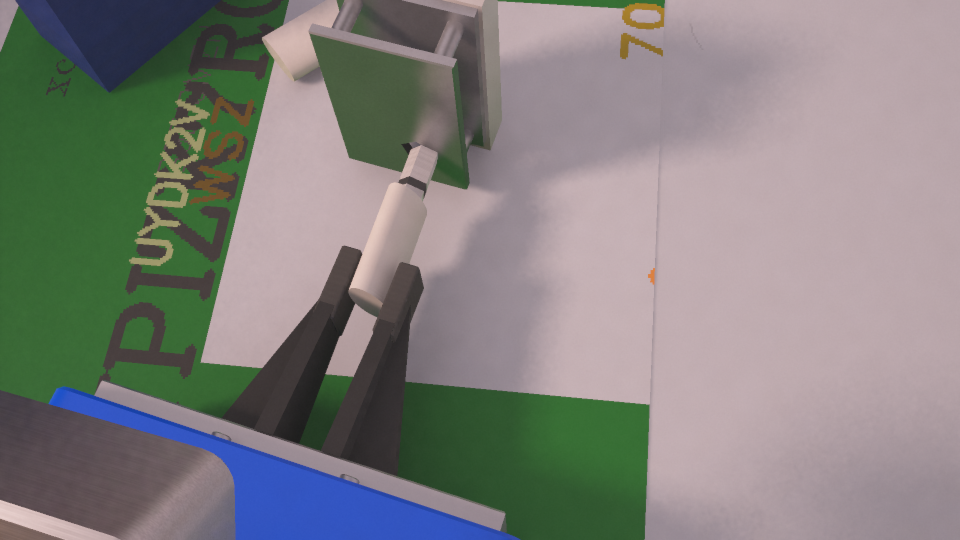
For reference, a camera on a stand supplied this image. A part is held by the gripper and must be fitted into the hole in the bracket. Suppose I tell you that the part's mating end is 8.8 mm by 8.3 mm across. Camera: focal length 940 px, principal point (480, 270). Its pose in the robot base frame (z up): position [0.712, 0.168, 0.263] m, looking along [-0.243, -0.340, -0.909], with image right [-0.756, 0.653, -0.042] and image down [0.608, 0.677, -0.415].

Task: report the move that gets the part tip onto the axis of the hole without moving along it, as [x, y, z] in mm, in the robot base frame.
[1.4, -2.4, -0.8]
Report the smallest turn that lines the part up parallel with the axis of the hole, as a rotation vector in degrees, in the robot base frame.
[1, -1, -1]
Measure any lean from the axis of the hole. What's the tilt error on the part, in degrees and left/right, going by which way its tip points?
2° left
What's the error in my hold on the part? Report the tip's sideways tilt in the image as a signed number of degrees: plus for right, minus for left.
-2°
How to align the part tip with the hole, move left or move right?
left
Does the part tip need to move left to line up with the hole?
yes
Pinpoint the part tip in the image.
(425, 153)
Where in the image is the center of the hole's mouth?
(417, 151)
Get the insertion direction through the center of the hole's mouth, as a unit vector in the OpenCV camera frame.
[0.32, -0.87, 0.38]
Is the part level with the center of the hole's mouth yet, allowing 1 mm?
yes
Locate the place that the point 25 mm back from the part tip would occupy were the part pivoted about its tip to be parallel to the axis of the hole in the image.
(396, 224)
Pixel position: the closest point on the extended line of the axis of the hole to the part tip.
(417, 152)
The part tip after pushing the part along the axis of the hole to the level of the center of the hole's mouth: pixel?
(426, 152)
